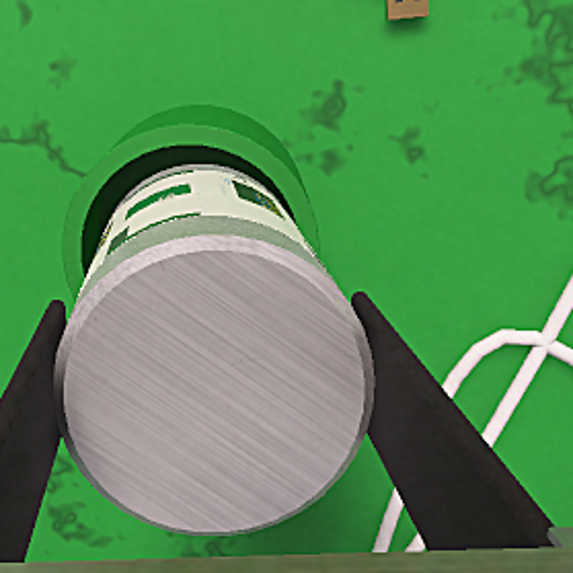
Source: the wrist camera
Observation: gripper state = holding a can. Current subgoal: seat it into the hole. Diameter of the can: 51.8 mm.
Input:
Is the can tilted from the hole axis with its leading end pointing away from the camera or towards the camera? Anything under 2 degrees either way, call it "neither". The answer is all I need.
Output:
away
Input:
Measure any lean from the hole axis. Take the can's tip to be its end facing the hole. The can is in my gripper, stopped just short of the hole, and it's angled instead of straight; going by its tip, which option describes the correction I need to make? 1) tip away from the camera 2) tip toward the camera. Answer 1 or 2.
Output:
2
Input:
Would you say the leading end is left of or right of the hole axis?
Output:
right
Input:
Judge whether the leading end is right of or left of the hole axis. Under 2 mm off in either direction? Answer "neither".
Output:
right
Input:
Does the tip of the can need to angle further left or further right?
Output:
Further right
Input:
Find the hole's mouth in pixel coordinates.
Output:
(189, 254)
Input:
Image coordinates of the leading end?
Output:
(199, 261)
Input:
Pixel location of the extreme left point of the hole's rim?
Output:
(82, 232)
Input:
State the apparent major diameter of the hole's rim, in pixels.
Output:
220
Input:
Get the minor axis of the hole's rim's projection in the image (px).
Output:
210
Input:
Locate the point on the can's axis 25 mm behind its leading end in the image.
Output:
(202, 286)
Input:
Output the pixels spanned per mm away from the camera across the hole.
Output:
3.6
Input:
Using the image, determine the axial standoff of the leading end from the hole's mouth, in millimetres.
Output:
6.6
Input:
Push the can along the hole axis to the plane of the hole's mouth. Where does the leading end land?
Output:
(200, 254)
